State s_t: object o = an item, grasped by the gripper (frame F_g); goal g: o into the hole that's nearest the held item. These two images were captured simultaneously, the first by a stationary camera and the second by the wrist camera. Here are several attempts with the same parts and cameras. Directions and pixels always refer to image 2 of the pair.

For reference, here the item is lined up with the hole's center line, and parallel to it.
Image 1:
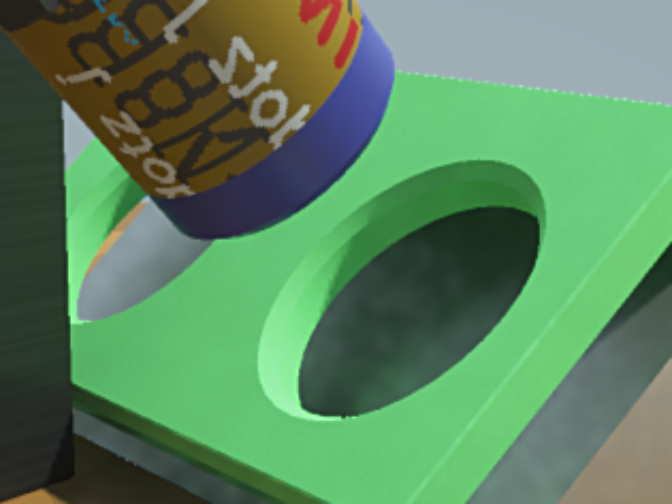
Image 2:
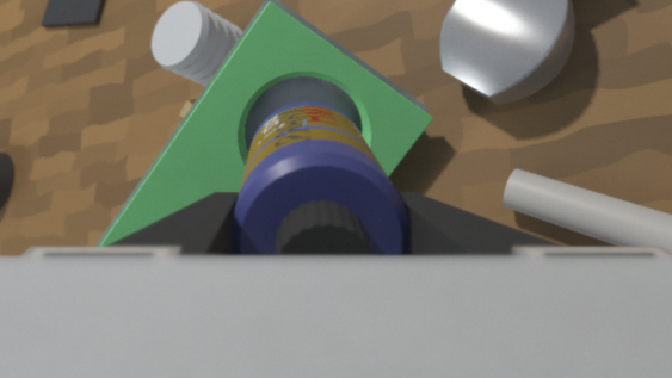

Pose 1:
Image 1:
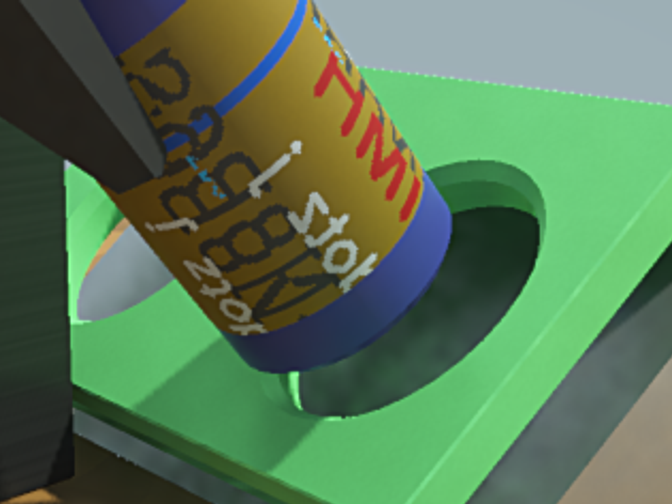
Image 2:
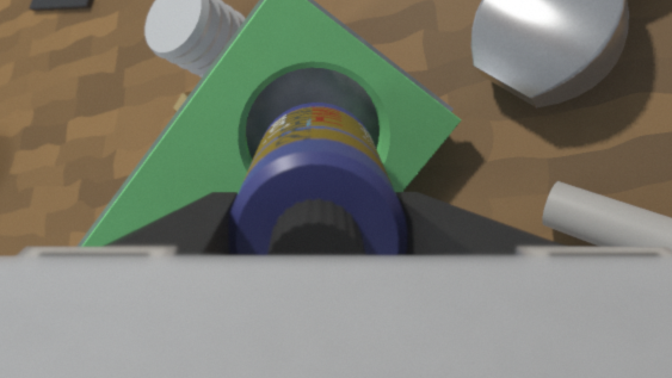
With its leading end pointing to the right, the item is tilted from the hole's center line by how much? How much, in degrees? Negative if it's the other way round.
3
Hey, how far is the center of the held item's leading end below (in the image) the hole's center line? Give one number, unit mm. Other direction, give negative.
5.8
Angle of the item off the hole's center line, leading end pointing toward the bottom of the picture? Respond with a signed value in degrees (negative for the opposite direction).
0
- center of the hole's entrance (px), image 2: (313, 137)
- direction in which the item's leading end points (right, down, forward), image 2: [0.06, -0.15, 0.99]

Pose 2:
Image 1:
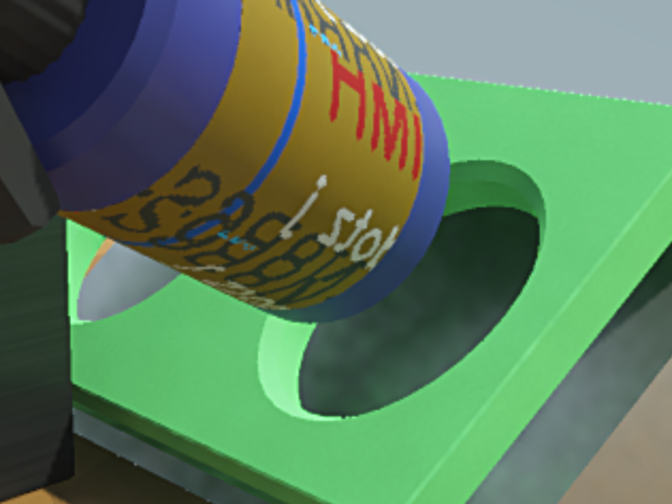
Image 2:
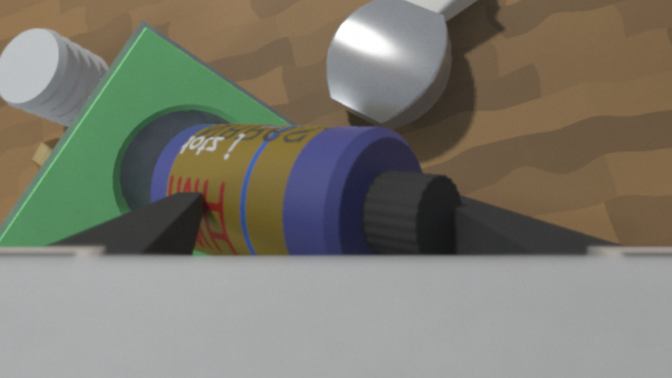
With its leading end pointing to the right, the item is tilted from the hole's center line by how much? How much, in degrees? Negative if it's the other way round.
-29
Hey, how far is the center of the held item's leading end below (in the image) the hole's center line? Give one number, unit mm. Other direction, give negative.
-2.1
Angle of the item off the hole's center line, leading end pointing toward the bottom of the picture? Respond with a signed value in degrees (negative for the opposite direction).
6
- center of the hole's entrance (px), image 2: (190, 177)
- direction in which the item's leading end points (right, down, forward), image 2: [-0.70, 0.02, 0.71]
